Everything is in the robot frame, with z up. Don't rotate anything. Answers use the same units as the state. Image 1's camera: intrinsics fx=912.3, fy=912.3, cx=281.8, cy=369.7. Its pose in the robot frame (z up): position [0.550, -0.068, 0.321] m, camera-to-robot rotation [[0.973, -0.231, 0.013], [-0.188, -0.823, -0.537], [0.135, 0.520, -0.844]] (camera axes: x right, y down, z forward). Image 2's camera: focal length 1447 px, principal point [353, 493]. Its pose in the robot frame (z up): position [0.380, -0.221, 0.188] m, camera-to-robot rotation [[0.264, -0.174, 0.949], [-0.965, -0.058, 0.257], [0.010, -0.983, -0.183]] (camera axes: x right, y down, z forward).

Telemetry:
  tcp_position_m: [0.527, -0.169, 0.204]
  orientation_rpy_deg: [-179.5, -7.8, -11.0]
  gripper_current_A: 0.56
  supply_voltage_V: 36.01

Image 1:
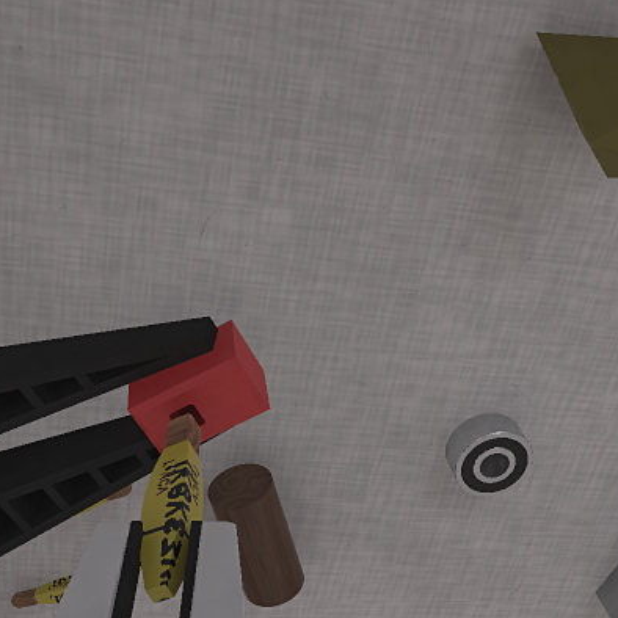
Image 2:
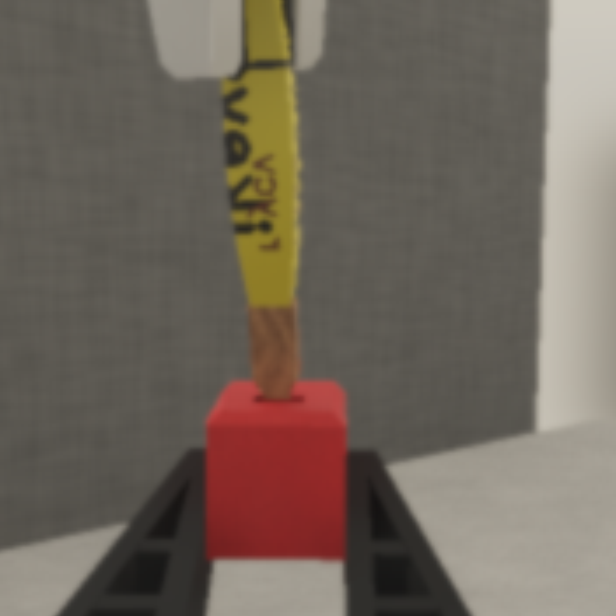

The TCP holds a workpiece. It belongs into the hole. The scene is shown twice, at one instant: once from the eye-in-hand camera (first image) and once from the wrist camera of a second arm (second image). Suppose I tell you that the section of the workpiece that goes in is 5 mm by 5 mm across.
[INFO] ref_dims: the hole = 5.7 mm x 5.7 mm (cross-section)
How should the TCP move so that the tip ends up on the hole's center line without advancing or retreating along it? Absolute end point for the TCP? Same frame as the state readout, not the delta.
[0.527, -0.169, 0.204]
